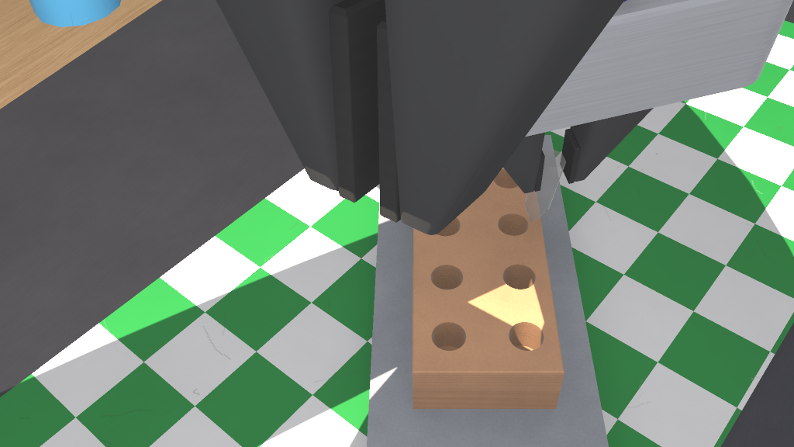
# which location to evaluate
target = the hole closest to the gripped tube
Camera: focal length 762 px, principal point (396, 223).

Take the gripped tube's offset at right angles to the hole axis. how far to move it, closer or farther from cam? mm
closer, 3 mm
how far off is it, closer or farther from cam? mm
farther, 3 mm
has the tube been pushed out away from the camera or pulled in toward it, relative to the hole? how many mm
pushed out away from the camera, 3 mm
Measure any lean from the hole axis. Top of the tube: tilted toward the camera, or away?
Away
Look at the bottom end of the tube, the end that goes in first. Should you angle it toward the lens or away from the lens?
away
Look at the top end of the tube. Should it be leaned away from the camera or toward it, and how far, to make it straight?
Toward the camera, 2 degrees
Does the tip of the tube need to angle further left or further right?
Further right
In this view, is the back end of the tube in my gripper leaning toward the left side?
No
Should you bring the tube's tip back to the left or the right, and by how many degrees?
The right, 8°
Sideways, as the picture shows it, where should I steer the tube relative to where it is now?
Further left
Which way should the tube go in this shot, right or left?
It should go left.
